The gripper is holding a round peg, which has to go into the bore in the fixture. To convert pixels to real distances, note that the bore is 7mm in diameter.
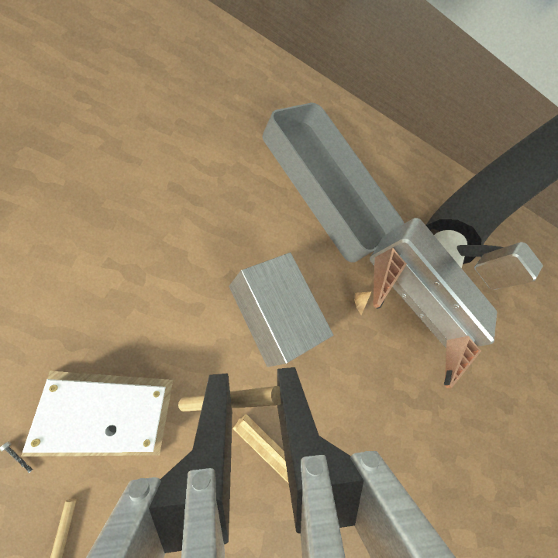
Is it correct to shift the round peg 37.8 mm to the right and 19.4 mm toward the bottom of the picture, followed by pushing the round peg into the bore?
Not yet. That move goes the wrong way. Swing the round peg's rear end 24 degrees to the left and 4 degrees toward the bottom of the picture, pivoting on its tip. Shift the round peg 37.8 mm to the left and 19.4 mm toward the bottom of the picture. Then slide it straight in.
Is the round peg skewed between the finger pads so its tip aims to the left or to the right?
Left
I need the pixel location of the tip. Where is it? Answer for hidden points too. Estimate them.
(184, 404)
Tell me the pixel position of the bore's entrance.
(110, 430)
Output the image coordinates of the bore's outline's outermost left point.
(105, 430)
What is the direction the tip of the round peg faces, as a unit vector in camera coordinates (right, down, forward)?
[-0.72, 0.32, 0.62]
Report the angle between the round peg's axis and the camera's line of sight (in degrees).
30 degrees
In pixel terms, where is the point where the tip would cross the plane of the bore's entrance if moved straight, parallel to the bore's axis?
(173, 398)
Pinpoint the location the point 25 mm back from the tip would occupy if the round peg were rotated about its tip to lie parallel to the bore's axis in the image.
(190, 406)
